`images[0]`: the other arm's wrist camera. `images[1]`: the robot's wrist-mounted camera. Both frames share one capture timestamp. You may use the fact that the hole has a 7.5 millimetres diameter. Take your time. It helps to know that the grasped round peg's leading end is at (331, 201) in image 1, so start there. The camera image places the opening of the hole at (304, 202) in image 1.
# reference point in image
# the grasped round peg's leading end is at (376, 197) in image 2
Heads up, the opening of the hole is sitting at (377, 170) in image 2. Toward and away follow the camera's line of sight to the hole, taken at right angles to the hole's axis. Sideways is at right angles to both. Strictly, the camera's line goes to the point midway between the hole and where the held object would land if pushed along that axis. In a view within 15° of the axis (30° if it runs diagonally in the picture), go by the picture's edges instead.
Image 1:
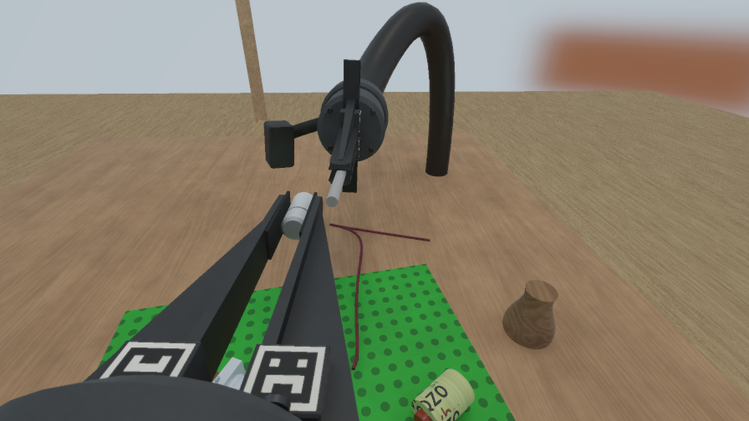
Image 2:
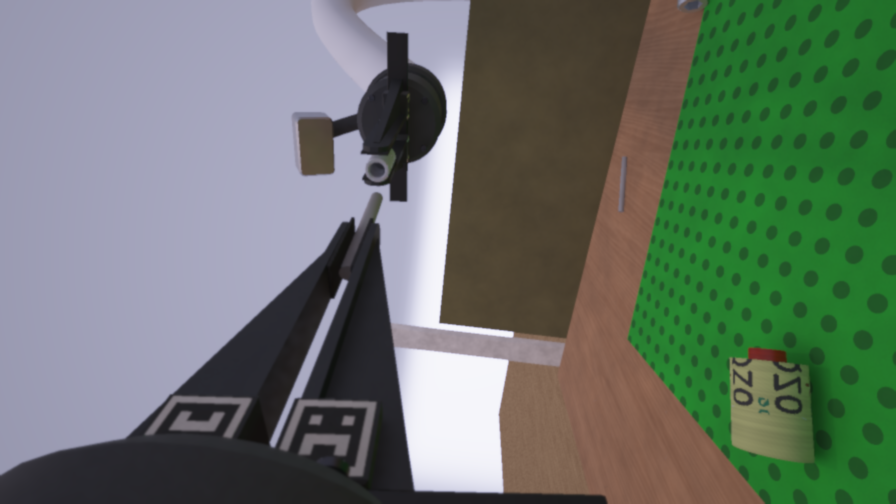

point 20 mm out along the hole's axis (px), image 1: (311, 187)
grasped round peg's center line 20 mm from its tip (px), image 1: (336, 186)
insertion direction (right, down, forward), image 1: [0.01, 0.45, -0.89]
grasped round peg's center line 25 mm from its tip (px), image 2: (368, 219)
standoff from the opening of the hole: 1 mm
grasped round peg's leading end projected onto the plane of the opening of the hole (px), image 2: (377, 196)
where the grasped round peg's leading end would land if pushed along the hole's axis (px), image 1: (331, 203)

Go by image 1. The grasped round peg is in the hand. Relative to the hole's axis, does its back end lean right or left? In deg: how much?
2 deg right

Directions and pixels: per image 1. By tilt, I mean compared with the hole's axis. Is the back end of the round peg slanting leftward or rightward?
It slants rightward.

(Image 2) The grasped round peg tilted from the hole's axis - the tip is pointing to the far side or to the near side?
near side
